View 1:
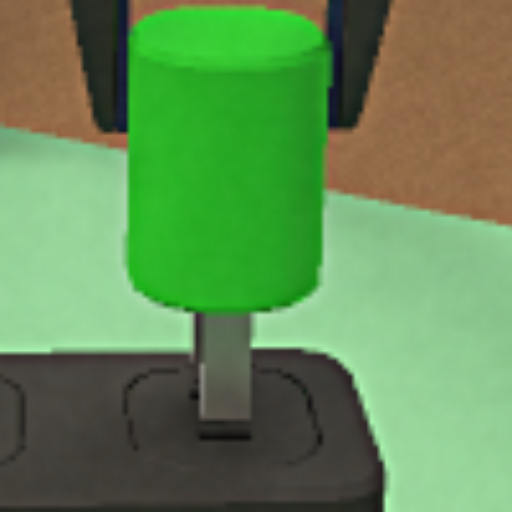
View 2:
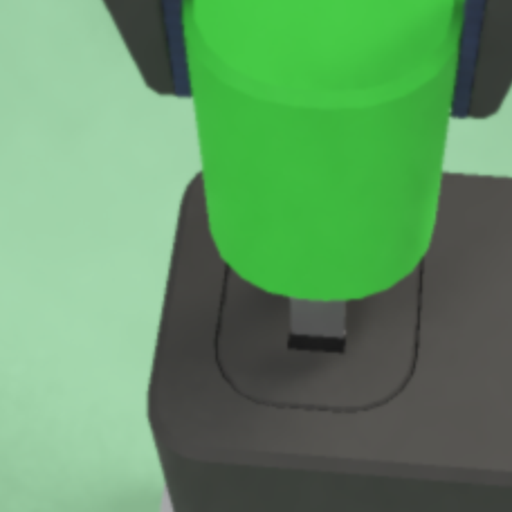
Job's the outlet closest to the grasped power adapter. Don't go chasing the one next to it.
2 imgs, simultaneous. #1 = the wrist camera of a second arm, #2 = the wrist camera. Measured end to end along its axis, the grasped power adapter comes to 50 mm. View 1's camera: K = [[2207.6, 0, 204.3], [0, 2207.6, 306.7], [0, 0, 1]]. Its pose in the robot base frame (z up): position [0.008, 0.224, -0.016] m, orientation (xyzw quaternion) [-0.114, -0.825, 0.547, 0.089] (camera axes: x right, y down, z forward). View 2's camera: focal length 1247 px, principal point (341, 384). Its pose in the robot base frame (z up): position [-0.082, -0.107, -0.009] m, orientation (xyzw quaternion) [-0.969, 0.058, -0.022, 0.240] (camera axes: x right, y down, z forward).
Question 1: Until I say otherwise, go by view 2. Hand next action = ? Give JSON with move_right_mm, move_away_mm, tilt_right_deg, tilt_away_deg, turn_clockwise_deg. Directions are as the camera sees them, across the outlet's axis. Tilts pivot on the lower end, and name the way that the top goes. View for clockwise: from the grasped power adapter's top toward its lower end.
{"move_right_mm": -0.2, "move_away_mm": -0.2, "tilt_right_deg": 0, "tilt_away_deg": 0, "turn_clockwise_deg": 0}
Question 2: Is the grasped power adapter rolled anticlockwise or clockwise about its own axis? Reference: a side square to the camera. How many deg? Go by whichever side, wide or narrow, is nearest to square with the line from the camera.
clockwise, 5°
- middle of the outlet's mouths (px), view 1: (221, 415)
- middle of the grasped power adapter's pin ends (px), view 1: (220, 399)
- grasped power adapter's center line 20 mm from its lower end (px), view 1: (223, 256)
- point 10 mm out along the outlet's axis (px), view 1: (222, 345)
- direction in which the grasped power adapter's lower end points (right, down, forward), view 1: [-0.02, 0.92, 0.38]
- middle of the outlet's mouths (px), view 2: (321, 299)
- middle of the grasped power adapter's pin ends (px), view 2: (322, 287)
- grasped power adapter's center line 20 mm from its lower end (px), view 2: (323, 189)
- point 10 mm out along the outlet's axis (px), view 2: (321, 254)
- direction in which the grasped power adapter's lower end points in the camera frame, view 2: [-0.02, 0.46, 0.89]
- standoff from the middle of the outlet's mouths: 2 mm
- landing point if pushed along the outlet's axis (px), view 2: (322, 297)
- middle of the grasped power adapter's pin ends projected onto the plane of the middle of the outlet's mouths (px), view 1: (219, 415)
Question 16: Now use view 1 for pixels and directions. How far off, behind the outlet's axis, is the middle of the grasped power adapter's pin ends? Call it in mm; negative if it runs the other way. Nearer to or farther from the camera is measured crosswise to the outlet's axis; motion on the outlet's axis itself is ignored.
0
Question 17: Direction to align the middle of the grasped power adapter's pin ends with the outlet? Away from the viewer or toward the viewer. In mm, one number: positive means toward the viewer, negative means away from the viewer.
0
